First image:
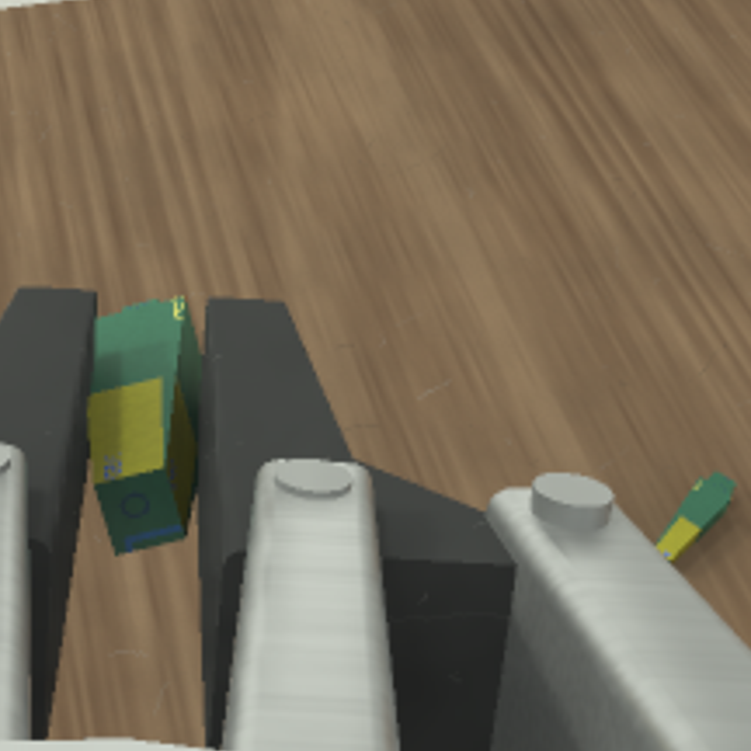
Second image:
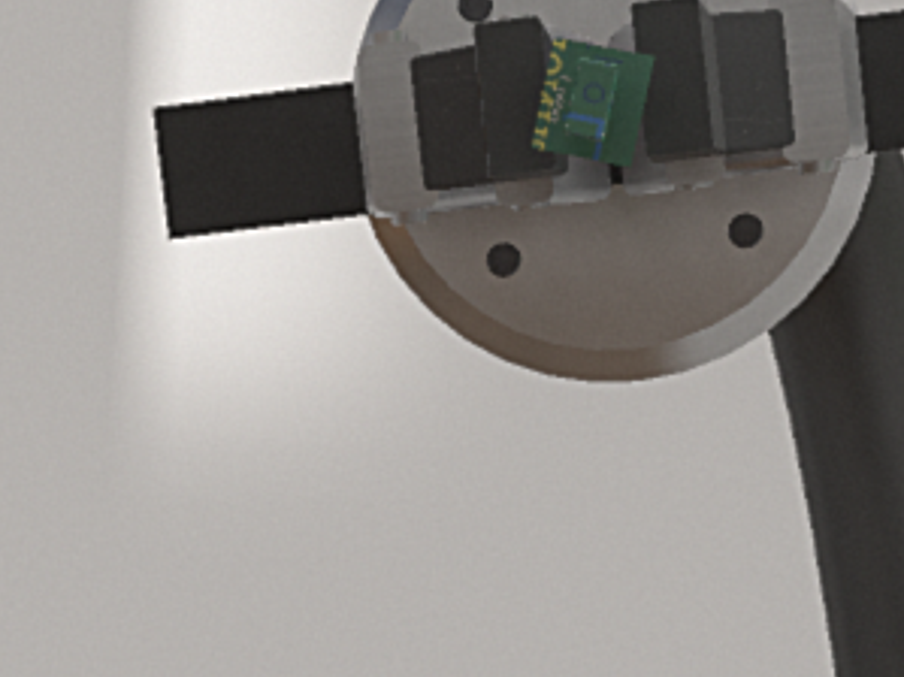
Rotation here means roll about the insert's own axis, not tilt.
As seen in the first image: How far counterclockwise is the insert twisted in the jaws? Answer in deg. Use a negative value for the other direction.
18
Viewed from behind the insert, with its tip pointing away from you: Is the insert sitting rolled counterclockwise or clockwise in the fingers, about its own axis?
counterclockwise
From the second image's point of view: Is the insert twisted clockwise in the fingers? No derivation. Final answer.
yes
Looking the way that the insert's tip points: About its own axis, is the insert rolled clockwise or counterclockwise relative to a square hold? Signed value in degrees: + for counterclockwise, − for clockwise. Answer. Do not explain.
18
